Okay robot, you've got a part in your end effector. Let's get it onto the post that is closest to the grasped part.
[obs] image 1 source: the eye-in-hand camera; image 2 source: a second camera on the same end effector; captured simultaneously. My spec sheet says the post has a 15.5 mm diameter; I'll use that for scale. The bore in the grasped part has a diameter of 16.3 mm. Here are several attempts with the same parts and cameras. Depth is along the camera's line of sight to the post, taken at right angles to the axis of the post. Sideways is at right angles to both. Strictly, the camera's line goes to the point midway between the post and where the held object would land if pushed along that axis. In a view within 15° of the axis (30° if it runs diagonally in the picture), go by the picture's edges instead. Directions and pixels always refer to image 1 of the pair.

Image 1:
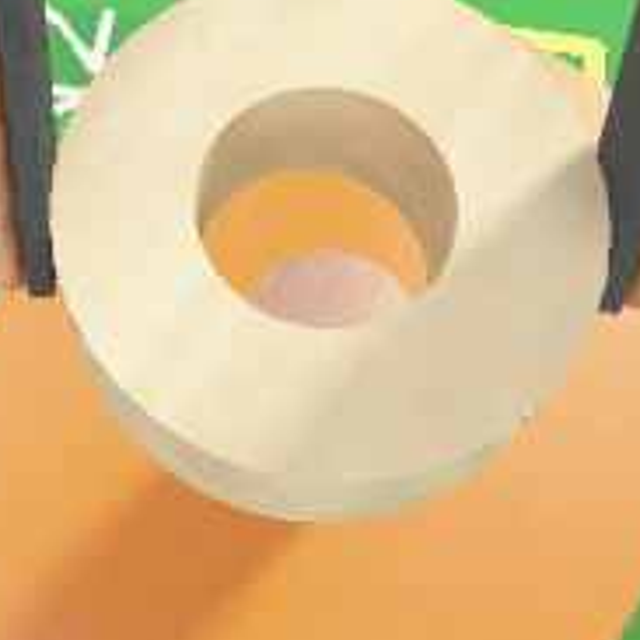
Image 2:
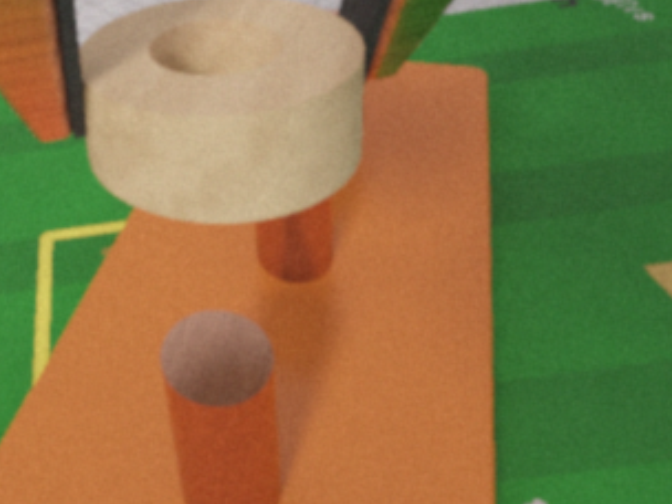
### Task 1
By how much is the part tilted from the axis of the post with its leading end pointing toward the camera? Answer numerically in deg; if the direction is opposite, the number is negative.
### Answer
-4
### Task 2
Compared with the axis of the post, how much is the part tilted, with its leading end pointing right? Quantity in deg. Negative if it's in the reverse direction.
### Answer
+1
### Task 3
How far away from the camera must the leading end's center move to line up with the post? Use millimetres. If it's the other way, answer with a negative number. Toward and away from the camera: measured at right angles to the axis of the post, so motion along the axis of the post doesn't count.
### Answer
+9.0
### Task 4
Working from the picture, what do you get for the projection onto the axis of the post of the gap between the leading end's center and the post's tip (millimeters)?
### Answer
29.6 mm

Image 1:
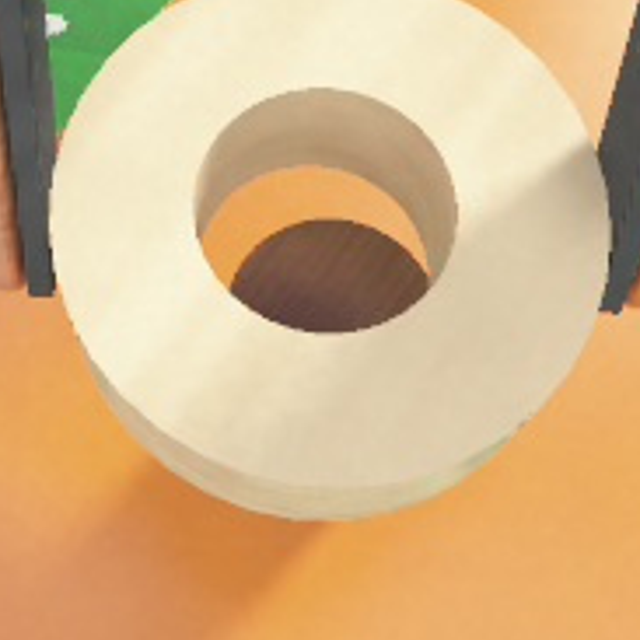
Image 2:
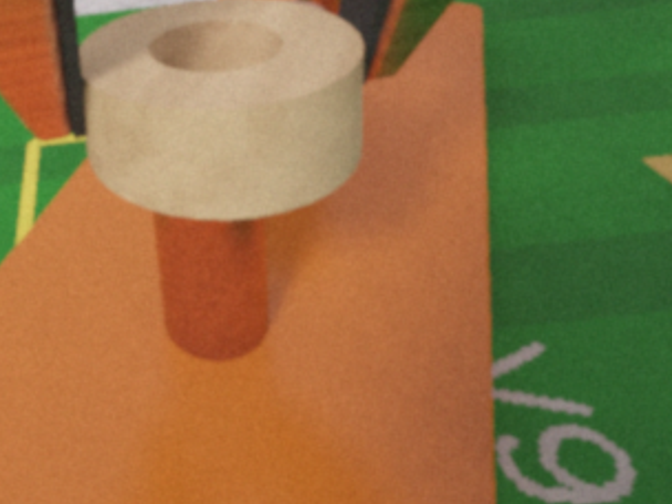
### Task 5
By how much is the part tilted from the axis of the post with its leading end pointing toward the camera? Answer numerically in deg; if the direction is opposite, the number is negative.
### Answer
-2
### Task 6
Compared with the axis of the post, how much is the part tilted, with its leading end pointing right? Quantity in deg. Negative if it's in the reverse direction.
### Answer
0
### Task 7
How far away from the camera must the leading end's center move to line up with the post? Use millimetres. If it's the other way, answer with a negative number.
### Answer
-1.8
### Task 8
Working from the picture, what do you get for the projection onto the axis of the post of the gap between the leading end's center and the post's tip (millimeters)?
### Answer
3.1 mm

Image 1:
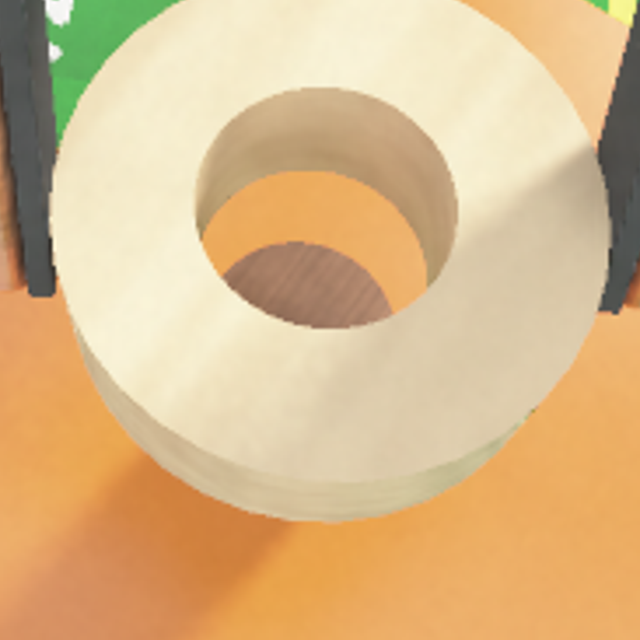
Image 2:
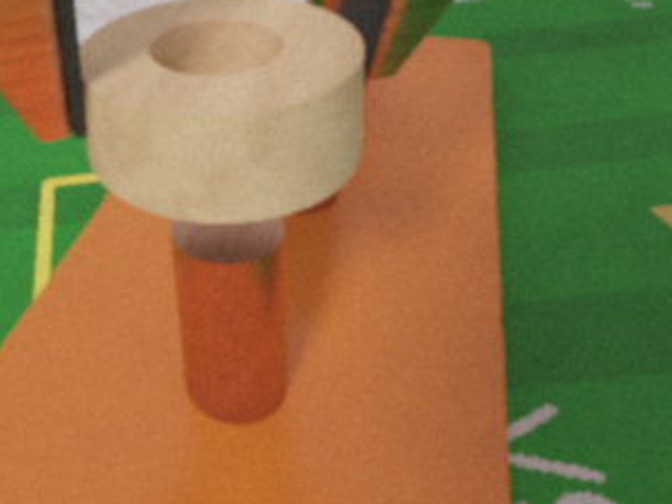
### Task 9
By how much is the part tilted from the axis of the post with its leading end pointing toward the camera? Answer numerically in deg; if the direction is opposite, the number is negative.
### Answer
0
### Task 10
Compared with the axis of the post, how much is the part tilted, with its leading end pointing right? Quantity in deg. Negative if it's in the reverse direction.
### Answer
0
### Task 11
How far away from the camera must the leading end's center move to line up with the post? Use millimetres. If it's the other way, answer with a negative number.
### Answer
0.0
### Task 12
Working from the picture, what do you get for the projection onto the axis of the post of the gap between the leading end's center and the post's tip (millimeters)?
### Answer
13.6 mm

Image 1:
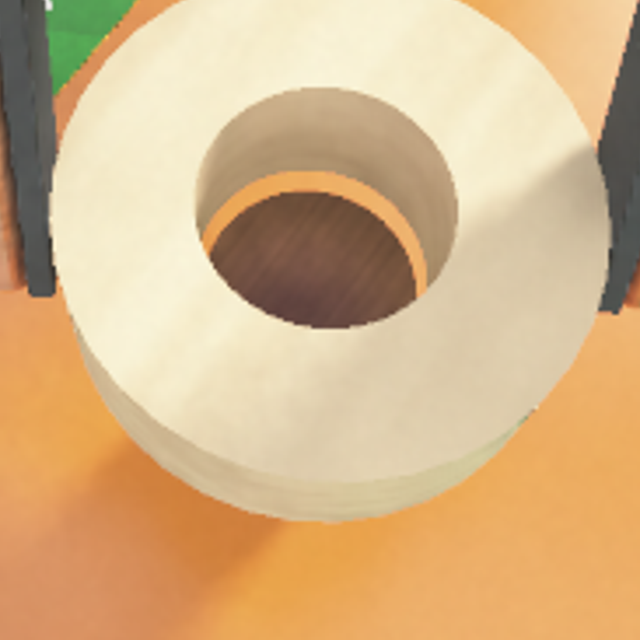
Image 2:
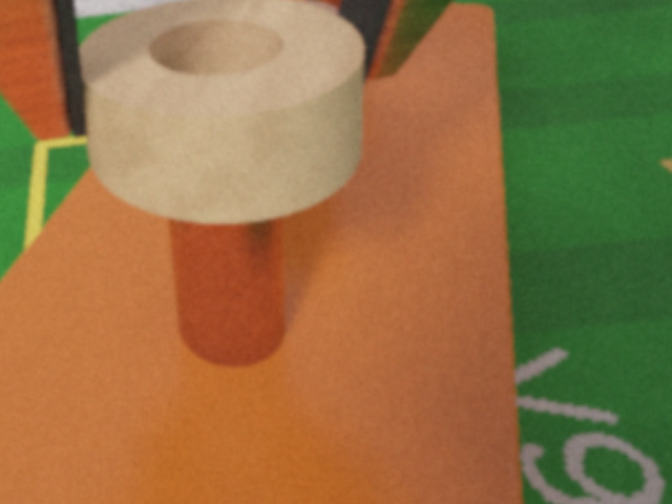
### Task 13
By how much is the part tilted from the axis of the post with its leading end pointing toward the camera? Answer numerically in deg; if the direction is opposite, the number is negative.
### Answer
0
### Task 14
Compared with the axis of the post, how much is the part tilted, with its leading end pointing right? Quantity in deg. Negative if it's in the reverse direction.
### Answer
0
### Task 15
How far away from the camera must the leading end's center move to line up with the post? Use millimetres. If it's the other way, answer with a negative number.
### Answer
-0.1
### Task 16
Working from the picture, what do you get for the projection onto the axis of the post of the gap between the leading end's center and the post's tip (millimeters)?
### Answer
2.6 mm

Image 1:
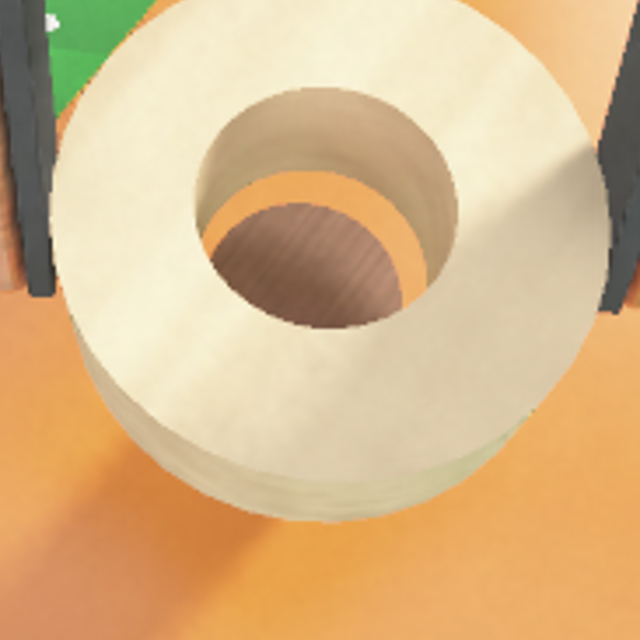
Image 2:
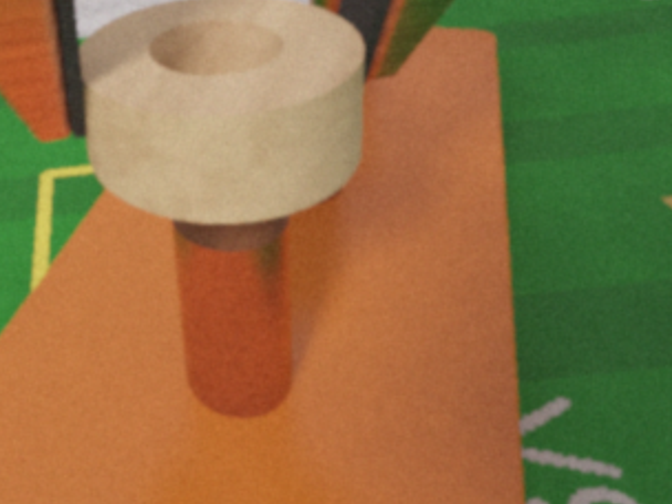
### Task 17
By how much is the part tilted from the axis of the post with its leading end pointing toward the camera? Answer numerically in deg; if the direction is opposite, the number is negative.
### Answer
0
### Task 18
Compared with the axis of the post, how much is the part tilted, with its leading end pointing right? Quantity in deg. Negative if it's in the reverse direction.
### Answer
0
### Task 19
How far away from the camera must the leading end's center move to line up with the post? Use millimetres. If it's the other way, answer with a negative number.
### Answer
+1.9
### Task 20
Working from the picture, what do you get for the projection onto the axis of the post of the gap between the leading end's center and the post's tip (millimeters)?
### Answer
10.0 mm

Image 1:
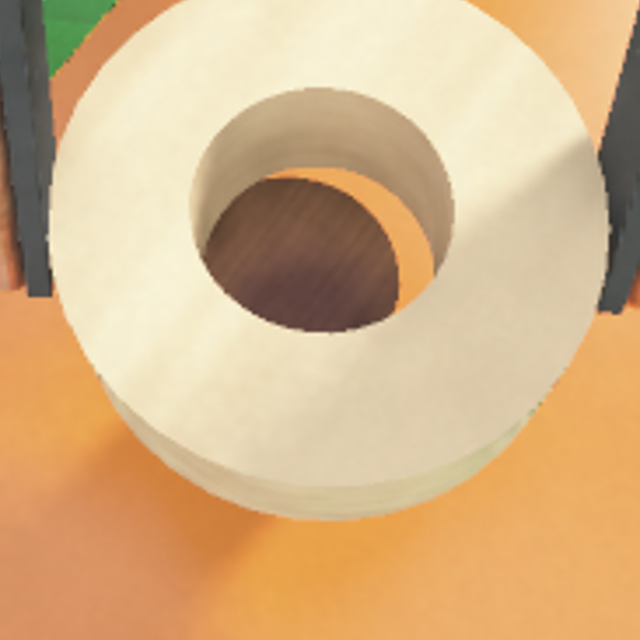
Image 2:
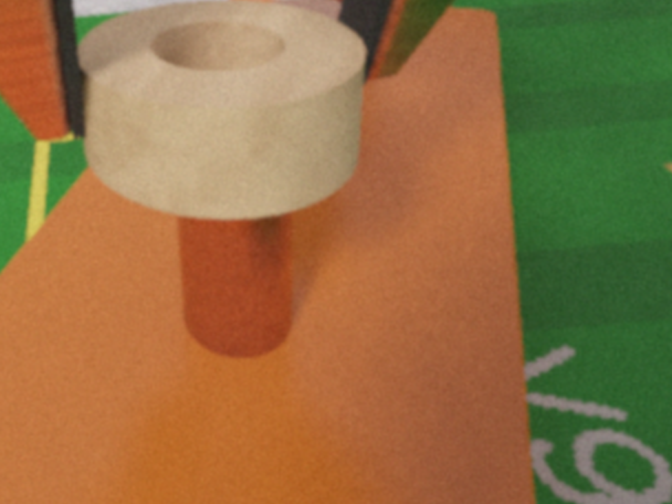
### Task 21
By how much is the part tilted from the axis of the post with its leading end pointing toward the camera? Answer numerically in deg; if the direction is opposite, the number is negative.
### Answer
-1
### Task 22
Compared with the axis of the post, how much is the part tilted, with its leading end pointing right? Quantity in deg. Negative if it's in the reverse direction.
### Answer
+2
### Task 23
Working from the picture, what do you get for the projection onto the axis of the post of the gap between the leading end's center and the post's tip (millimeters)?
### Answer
0.7 mm
